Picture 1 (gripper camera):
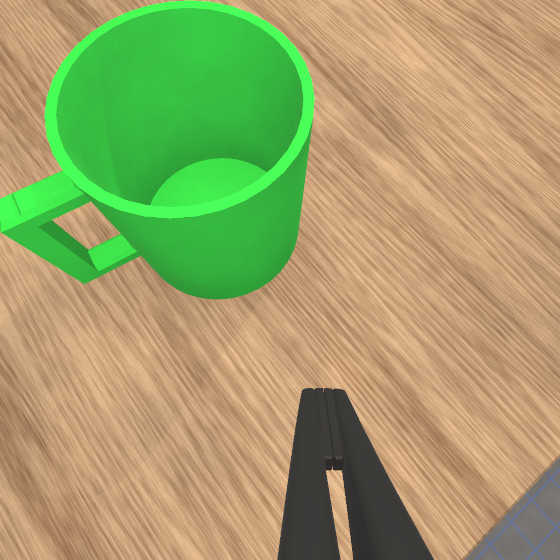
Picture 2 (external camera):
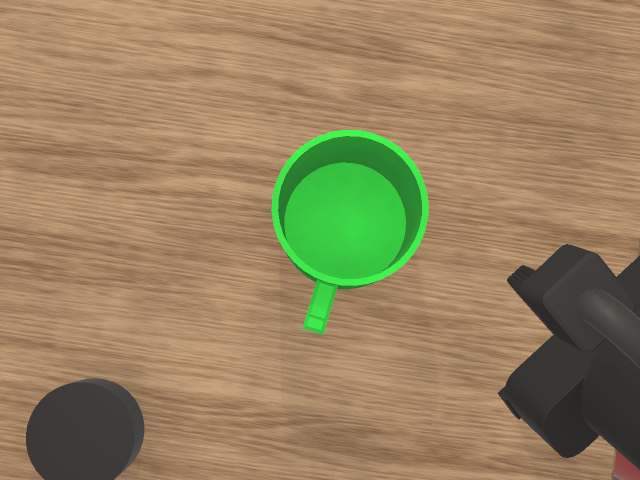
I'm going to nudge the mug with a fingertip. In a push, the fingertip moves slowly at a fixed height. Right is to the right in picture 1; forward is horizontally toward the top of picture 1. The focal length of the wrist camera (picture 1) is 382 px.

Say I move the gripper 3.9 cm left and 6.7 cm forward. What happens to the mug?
It slides along with almost no turn.
